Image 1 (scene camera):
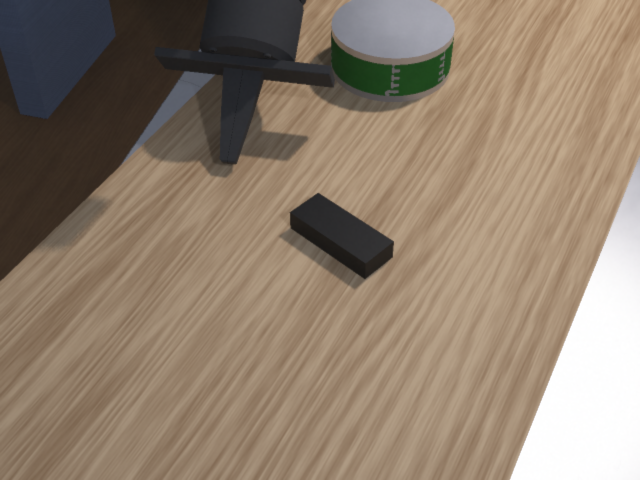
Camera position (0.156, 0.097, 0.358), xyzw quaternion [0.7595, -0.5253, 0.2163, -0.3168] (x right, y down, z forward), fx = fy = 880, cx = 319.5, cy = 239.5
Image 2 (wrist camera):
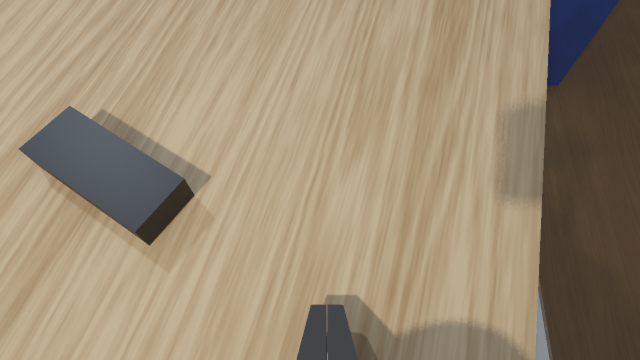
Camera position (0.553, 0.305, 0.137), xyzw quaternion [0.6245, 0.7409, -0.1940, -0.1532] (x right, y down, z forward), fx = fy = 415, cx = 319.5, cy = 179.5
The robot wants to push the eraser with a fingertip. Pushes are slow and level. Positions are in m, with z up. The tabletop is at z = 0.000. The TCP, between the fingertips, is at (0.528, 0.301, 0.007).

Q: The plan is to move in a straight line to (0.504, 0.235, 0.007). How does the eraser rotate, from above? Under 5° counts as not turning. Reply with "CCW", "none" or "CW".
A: none

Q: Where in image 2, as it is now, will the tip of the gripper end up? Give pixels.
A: (153, 205)

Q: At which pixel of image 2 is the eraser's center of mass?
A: (107, 172)

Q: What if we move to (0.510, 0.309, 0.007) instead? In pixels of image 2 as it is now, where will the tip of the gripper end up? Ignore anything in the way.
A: (361, 258)

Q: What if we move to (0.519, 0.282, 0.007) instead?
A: (273, 270)

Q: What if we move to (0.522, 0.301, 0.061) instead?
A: (331, 223)
